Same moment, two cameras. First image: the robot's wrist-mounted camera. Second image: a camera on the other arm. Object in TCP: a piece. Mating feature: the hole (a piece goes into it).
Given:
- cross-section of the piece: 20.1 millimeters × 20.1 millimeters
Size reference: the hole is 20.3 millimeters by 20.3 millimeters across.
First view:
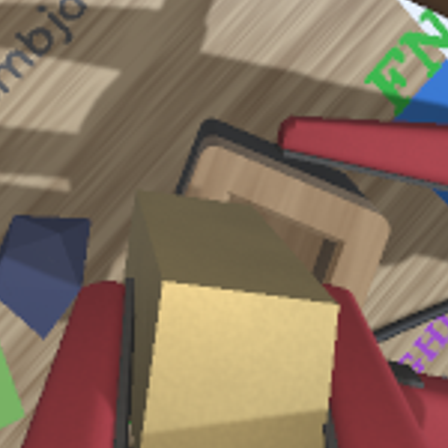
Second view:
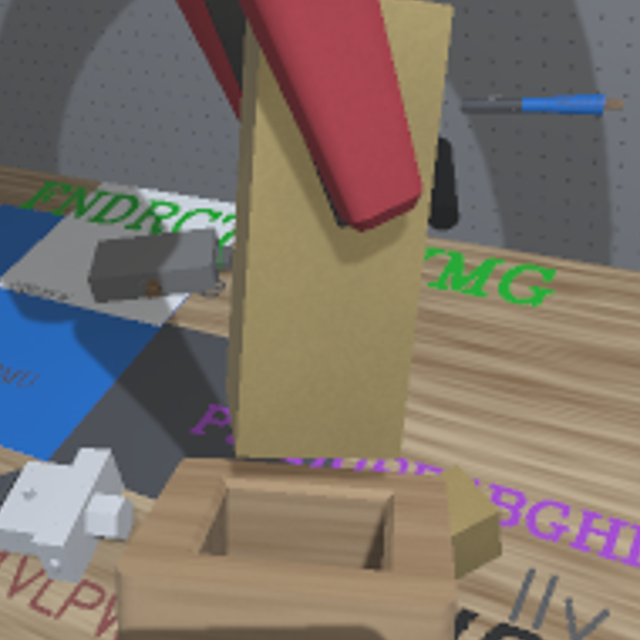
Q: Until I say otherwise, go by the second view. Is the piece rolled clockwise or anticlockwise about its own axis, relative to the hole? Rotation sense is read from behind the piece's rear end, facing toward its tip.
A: Anticlockwise
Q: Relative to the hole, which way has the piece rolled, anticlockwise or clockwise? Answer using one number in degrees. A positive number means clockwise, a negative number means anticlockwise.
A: -14
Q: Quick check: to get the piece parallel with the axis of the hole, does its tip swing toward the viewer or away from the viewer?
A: Toward
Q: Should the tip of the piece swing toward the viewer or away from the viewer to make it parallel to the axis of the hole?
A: Toward
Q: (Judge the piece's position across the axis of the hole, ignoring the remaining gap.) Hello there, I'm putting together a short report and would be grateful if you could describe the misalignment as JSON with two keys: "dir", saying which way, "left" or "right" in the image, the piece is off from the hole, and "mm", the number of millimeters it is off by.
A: {"dir": "right", "mm": 0.7}
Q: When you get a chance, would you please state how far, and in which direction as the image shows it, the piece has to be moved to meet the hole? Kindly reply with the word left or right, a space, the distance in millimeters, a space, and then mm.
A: left 0.7 mm
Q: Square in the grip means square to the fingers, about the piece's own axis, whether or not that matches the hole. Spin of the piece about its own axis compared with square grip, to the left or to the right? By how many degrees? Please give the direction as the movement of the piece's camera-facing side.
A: Left, 8°
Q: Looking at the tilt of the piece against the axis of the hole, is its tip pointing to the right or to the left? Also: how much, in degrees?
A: Left, 3°
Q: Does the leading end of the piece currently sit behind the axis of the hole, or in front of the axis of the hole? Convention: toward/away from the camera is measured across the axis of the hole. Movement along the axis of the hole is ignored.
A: Behind
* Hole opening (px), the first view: (263, 276)
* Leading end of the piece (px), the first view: (186, 258)
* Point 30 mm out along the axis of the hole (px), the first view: (278, 339)
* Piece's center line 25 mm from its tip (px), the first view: (205, 306)
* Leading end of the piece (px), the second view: (307, 421)
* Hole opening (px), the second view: (298, 519)
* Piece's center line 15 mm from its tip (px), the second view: (316, 313)
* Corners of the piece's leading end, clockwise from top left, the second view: (225, 388), (368, 391), (399, 459), (235, 457)
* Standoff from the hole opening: 7.4 mm
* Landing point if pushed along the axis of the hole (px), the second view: (305, 474)
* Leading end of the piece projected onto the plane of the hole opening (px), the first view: (186, 247)
